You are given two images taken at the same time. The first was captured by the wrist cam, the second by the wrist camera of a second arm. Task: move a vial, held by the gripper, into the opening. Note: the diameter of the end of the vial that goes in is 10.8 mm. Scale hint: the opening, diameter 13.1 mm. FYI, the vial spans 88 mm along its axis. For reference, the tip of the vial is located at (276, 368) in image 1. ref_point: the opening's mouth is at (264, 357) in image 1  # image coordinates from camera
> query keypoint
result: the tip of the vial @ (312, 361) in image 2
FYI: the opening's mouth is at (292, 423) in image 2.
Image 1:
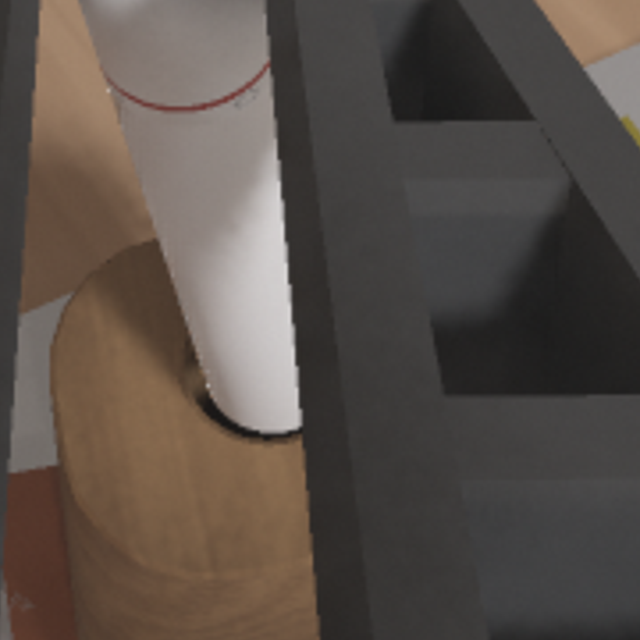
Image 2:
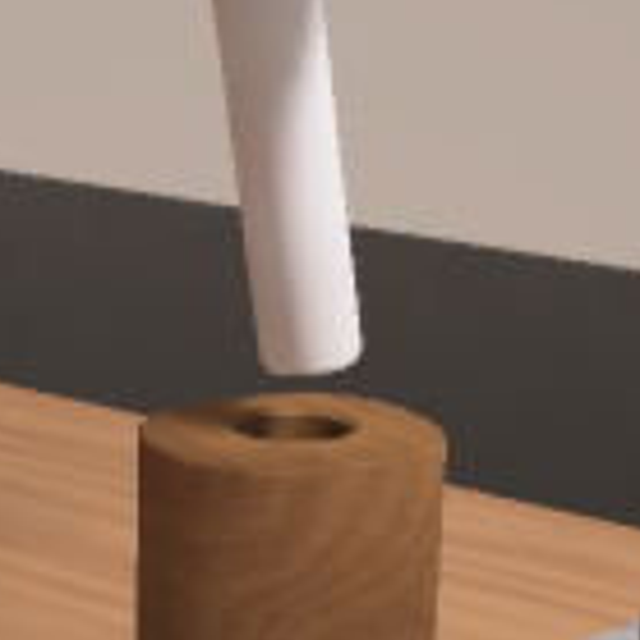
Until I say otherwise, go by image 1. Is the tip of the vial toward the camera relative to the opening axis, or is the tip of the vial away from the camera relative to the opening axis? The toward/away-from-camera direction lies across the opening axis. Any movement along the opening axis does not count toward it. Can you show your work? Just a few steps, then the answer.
Image 1: bottom at (276, 368), opening at (264, 357)
Image 2: bottom at (312, 361), opening at (292, 423)
Let g be the gap along the axis, d the offset away from image 1's camera, and s the offset to the right in image 1
s ≈ 1.0 mm
In image 1 it looks -0.7 mm out along the axis: 0.42 g + 0.91 d - 0.01 s = -0.7
In image 2 it looks 6.7 mm out along the axis: 0.96 g + 0.26 d + 0.05 s = 6.7
Solving: g = 8.2 mm, d = -4.5 mm
Answer: toward
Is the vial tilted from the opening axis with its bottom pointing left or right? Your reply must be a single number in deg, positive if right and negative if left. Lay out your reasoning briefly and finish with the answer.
Bottom at (276, 368)
30 mm back along its center line: (222, 164)
If it were straight, that would be at (297, 163)
The difference has a component of 74.0 px left
At about 15.82 px/mm, that's 74.0 / 15.82 = 4.7 mm
Its tail end leans asin(4.7 / 30) = 9° that way, so its bottom points right
Answer: 9
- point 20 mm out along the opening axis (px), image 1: (275, 236)
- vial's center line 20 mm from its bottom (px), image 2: (288, 175)
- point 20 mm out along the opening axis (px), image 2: (297, 242)
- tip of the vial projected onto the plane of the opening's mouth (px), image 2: (309, 434)
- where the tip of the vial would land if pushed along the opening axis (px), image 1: (271, 412)
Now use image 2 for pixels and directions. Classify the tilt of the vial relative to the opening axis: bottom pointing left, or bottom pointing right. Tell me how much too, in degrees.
right, 9°
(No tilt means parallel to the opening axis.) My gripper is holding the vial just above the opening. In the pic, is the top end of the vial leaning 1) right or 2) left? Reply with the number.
2
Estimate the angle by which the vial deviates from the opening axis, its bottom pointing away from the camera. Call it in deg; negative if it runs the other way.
3
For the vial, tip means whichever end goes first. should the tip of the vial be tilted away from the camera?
no
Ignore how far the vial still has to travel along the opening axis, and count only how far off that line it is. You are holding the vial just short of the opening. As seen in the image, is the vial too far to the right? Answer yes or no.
Yes
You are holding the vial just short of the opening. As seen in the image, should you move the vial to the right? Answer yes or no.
No
